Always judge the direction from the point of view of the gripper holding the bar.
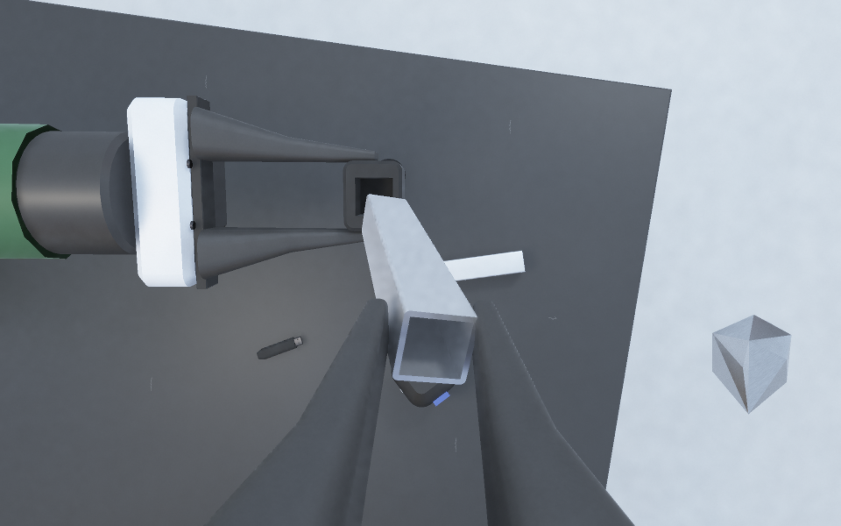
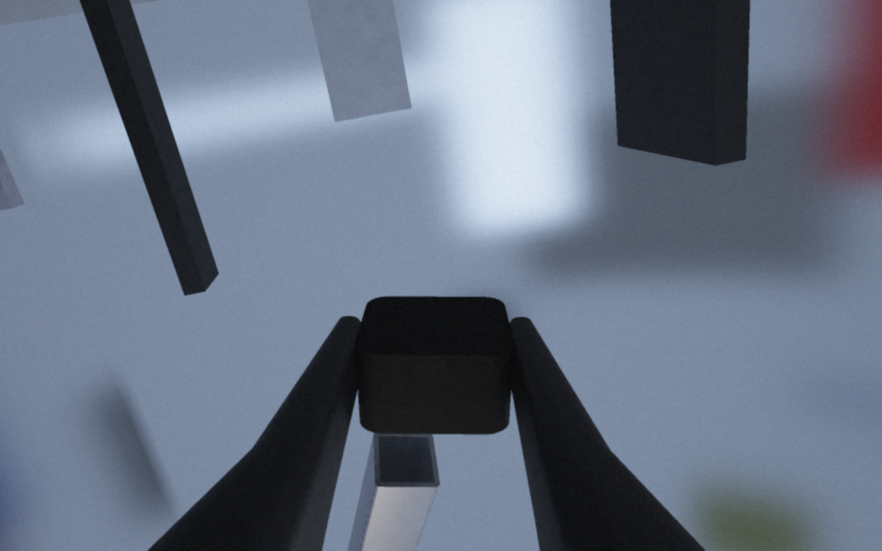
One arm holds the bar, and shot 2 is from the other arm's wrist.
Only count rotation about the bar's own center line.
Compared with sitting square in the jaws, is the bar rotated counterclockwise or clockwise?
clockwise
